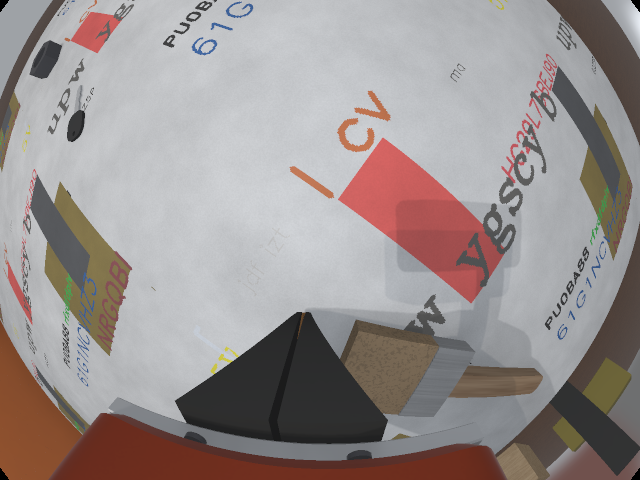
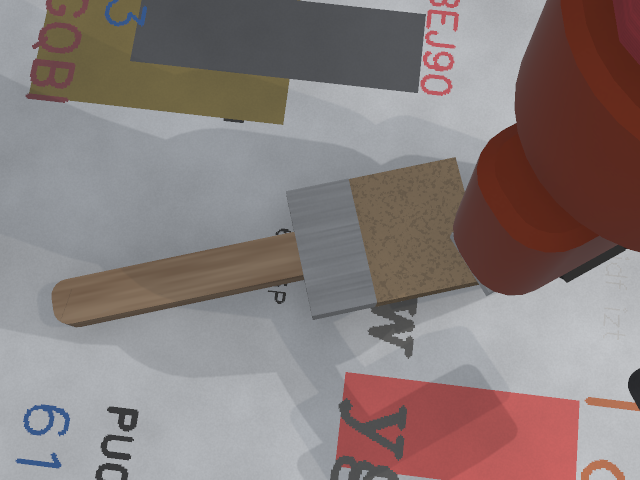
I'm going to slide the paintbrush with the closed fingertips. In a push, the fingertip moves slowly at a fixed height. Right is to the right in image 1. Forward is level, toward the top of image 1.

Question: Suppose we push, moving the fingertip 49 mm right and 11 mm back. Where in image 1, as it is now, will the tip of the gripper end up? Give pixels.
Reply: (401, 336)

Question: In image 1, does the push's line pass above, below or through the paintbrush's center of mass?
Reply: Above it

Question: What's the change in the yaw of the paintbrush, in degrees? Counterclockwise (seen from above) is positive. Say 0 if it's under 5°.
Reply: -7

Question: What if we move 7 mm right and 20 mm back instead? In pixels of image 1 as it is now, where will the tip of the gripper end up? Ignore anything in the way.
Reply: (319, 354)

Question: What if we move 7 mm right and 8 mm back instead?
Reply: (319, 334)

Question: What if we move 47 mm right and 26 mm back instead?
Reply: (394, 360)
